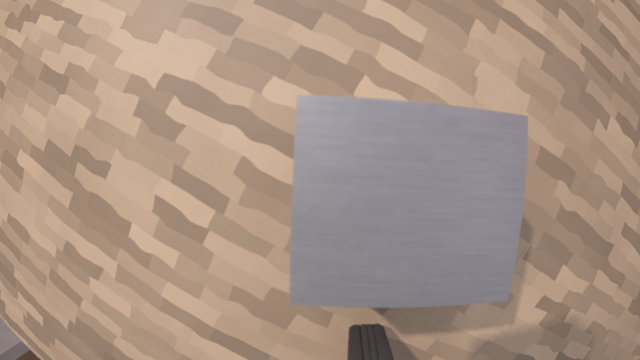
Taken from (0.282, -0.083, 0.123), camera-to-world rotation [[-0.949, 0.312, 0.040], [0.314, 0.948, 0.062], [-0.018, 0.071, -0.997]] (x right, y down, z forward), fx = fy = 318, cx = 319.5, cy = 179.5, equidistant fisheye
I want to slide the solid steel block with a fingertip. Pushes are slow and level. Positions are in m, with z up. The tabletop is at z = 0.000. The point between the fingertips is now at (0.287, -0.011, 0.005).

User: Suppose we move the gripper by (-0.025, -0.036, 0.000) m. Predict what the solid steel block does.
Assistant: It slides, and turns counterclockwise by about 10° (seen from above).

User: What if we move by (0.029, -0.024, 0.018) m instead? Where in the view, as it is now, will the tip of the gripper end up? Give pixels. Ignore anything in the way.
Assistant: (272, 319)

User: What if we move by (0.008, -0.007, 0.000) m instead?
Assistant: (342, 319)
